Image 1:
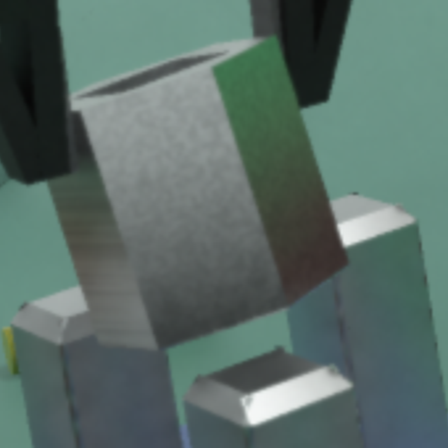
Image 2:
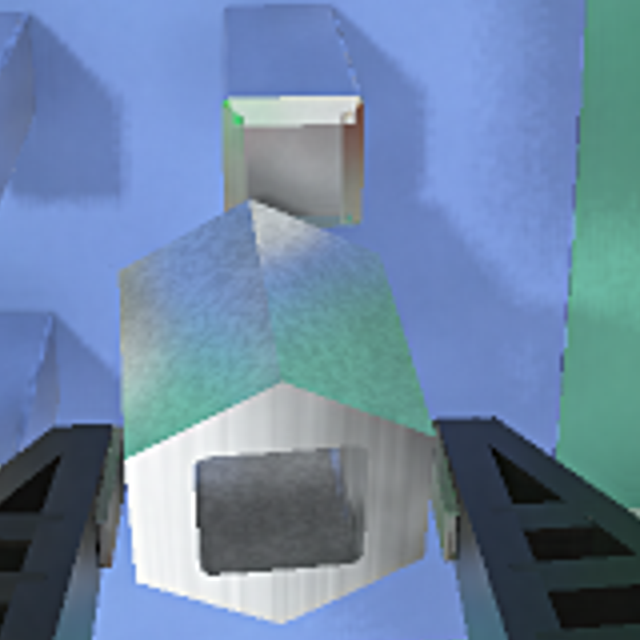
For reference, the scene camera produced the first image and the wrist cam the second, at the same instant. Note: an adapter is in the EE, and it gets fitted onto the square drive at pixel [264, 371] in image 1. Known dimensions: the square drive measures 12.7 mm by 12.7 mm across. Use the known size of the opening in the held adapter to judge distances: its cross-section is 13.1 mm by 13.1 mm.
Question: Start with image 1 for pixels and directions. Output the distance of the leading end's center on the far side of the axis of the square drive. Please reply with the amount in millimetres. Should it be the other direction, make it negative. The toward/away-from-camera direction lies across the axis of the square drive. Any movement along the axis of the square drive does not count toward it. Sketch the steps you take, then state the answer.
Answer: Image 1: leading end at (225, 307), square drive at (264, 371)
Image 2: leading end at (250, 321), square drive at (294, 171)
Let g be the gap along the axis, d the offset away from image 1's camera, and s the offset to the right in image 1
s ≈ -2.7 mm
In image 1 it looks 6.9 mm out along the axis: 0.94 g + 0.33 d = 6.9
In image 2 it looks 12.9 mm out along the axis: 0.36 g + 0.76 d - 0.54 s = 12.9
Solving: g = 2.5 mm, d = 13.9 mm
Final answer: +13.9
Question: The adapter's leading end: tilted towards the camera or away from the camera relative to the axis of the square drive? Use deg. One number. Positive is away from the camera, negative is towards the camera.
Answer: -7
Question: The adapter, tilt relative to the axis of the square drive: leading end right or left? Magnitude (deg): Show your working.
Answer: Leading end at (225, 307)
20 mm back along its center line: (164, 120)
If it were straight, that would be at (193, 117)
The difference has a component of 29.4 px left
At about 9.91 px/mm, that's 29.4 / 9.91 = 3.0 mm
Its back end leans asin(3.0 / 20) = 9° that way, so its leading end points right
Final answer: Right, 9 degrees
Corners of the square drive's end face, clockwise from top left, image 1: (190, 376), (280, 344), (338, 365), (246, 400)
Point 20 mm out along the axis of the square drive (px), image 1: (231, 171)
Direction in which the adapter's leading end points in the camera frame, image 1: [0.31, 0.95, 0.00]
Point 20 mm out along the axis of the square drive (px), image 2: (307, 265)
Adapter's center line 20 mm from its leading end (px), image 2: (275, 471)
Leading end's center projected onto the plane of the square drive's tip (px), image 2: (250, 308)
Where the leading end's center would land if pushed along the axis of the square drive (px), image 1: (229, 330)
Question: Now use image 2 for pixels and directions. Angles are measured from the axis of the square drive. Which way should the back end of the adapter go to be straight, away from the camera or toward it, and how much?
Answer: Toward the camera, 11 degrees.
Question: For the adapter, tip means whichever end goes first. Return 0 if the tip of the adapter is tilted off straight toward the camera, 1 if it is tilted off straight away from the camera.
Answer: 0
